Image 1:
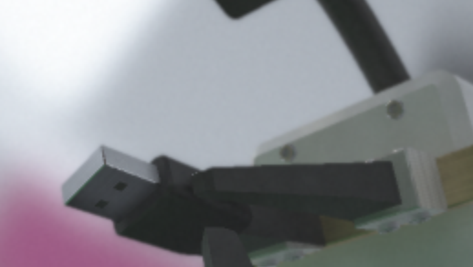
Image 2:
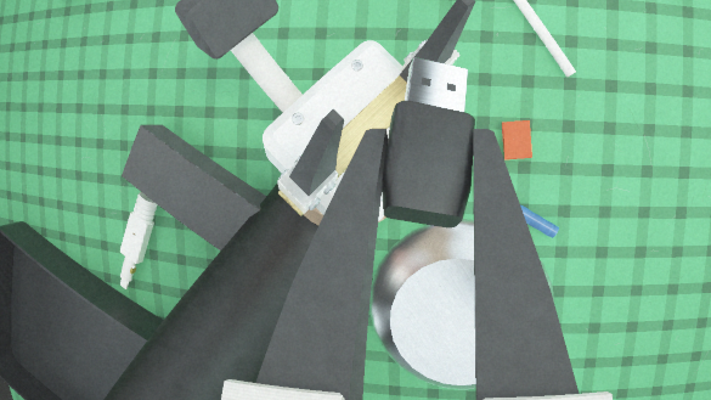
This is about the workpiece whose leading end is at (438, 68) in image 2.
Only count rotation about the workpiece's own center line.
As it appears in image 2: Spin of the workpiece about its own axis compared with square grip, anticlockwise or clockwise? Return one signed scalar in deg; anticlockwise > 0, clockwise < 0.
-17
